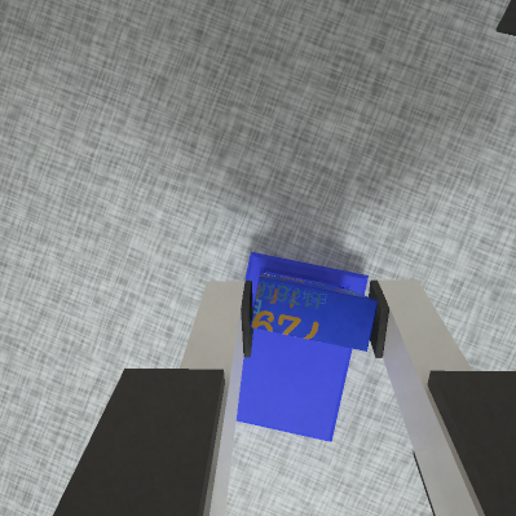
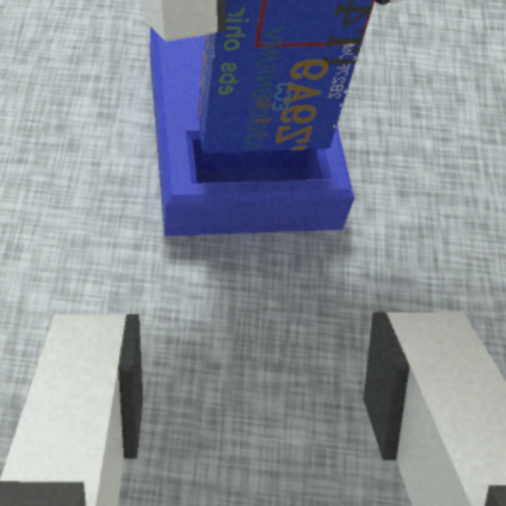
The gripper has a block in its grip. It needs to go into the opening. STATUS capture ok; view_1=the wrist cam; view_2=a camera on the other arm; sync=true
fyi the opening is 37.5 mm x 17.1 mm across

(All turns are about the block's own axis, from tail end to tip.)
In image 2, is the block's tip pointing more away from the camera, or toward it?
away
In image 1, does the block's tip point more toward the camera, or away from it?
away
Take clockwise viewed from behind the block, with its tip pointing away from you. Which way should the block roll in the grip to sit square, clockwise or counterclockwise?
counterclockwise
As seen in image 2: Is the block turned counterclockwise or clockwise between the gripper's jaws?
clockwise
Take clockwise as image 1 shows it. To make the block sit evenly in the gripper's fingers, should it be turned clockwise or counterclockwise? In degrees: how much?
counterclockwise, 12°
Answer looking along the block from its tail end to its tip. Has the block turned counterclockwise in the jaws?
no
